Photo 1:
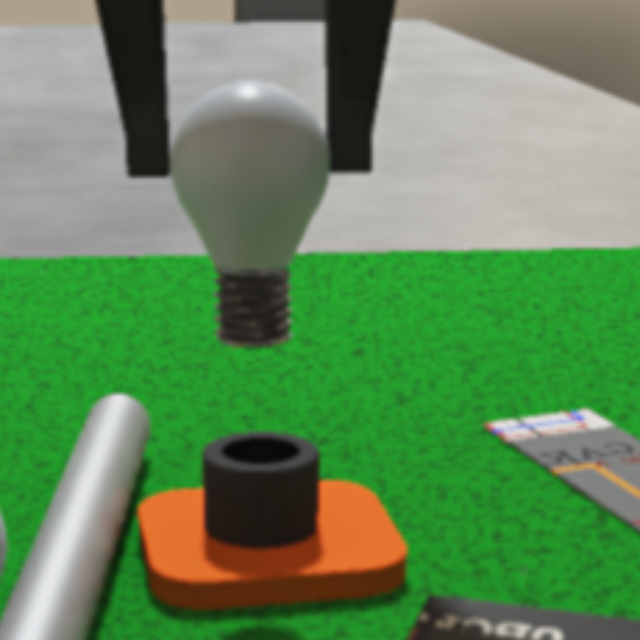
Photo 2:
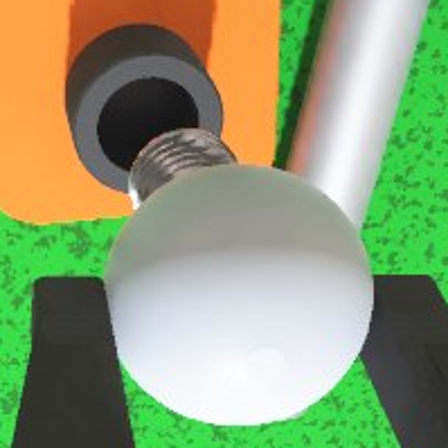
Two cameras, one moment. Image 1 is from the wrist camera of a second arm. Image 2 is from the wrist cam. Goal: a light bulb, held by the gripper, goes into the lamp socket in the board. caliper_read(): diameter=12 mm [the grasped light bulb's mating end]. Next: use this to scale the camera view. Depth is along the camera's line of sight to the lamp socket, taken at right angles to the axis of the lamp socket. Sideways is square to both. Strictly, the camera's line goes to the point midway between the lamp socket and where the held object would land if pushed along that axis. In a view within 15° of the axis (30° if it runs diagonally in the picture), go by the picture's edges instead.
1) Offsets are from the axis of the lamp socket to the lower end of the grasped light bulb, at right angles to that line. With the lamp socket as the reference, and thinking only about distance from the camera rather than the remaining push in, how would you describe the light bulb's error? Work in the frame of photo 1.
Closer to the camera than the target
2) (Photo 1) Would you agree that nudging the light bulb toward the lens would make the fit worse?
Yes
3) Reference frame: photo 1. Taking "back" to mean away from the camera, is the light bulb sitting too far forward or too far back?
too far forward
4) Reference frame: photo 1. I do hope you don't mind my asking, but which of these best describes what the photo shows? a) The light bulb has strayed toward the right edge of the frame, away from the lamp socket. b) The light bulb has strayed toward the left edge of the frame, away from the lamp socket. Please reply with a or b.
b
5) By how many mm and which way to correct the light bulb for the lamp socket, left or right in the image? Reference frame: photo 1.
0.9 mm right
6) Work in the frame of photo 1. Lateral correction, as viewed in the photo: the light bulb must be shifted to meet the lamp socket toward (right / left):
Right
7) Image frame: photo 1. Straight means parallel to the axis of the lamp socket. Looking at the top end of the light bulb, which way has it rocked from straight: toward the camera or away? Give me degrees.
Away from the camera, 2°
